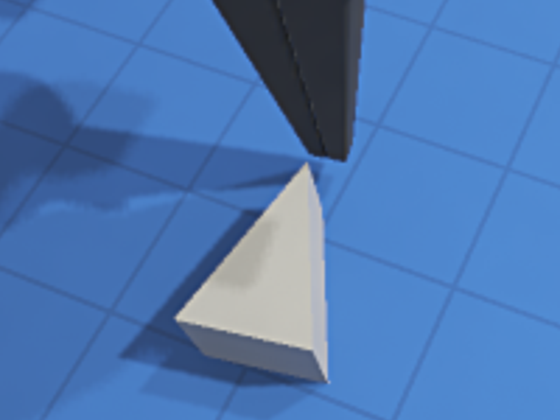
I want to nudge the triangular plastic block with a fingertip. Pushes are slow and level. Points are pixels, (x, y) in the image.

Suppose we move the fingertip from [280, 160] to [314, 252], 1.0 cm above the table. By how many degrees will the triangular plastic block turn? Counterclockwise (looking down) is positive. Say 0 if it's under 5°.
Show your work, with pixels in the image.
In the image, it goes mostly down.
The center of mass is at [276, 294]. Projected to the push's height, it's at [279, 301].
The push's line passes right of the center of mass.
Pushing down, right of the center of mass, turns it clockwise.
Answer: -37
